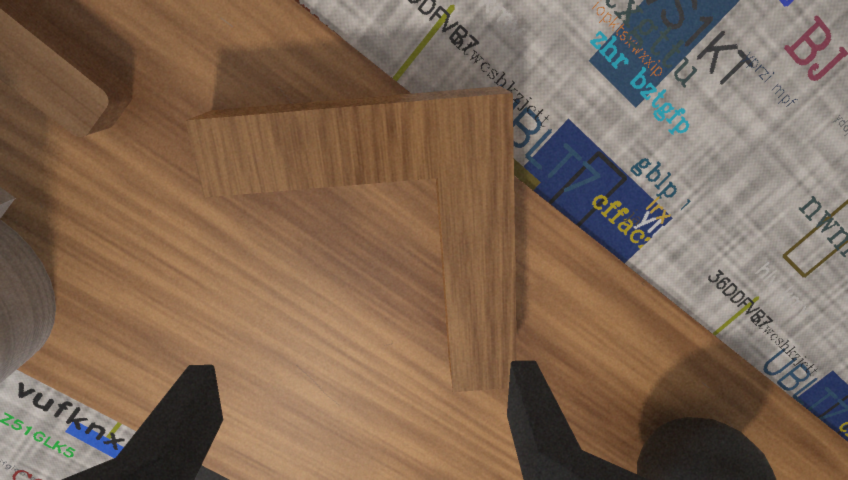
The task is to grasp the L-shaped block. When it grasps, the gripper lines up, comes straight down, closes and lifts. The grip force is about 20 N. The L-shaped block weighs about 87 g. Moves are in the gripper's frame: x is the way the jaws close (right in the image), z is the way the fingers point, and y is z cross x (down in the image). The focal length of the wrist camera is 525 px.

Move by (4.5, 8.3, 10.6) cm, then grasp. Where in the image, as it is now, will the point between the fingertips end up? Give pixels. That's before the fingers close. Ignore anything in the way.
(486, 393)

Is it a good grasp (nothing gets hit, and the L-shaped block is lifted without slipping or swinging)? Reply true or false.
false

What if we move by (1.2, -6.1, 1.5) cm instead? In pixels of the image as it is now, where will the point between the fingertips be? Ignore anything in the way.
(418, 89)
